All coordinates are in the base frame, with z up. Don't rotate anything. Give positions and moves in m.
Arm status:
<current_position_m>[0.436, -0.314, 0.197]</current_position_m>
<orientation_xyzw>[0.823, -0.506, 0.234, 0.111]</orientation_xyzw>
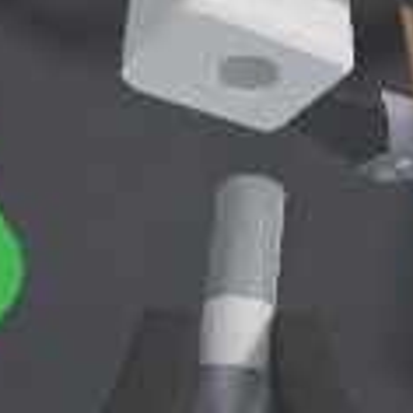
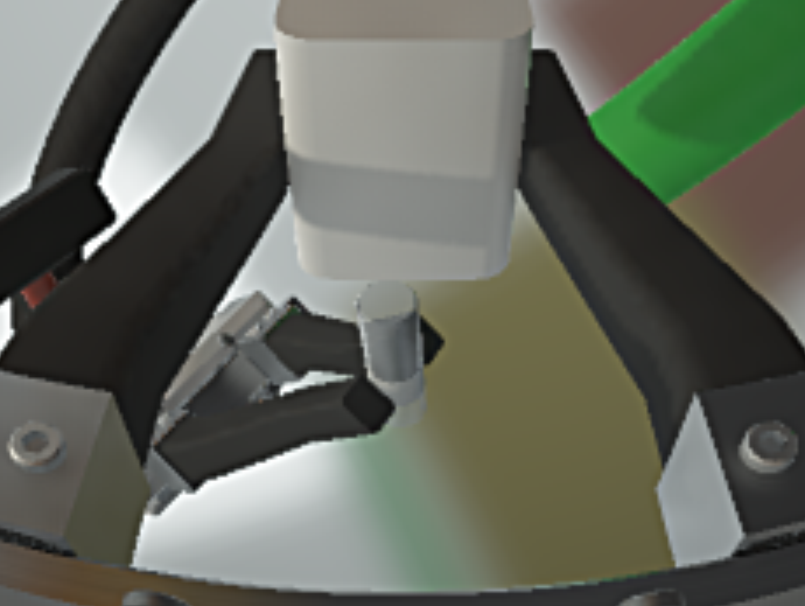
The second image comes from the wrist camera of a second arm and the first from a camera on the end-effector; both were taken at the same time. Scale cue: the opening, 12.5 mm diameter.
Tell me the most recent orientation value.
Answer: [0.823, -0.506, 0.234, 0.111]
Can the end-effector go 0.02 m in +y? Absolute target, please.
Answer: [0.436, -0.294, 0.197]
